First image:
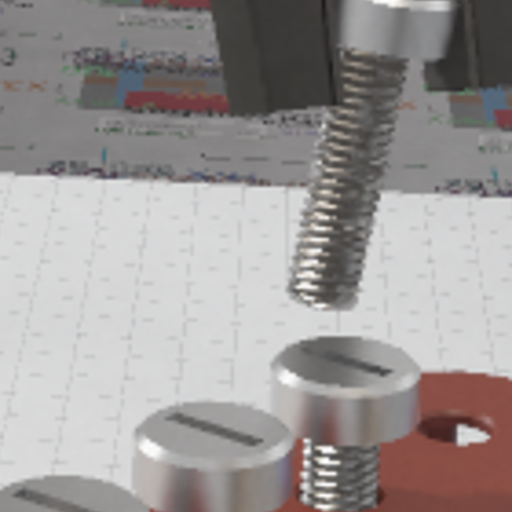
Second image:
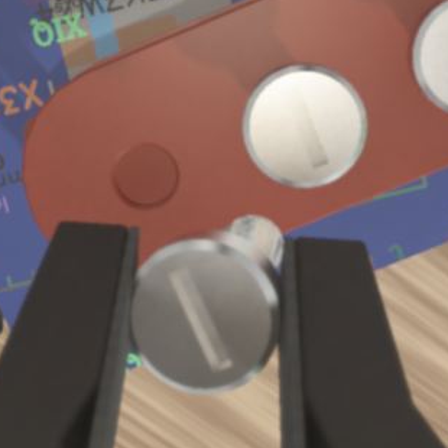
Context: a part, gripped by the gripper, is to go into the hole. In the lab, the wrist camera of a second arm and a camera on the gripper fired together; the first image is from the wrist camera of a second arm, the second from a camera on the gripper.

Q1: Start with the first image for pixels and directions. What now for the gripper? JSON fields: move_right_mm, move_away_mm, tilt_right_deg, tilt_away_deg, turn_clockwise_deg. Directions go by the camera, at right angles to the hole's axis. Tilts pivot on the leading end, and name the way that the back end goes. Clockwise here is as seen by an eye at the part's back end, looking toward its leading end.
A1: {"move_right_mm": 15.2, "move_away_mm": 3.3, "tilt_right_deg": -8, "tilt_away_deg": -4, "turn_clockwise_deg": 0}
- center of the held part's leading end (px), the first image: [320, 299]
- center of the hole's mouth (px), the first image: [455, 426]
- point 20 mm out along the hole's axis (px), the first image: [467, 254]
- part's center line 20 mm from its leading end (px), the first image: [358, 119]
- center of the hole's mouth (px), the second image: [145, 176]
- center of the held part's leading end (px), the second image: [252, 246]
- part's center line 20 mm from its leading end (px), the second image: [226, 283]
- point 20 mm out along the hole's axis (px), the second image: [133, 205]
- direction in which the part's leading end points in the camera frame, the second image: [0.20, -0.09, 0.98]
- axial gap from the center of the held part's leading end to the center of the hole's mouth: 15.1 mm
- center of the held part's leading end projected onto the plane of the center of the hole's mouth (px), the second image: [250, 220]
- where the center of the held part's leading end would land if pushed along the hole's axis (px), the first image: [314, 430]
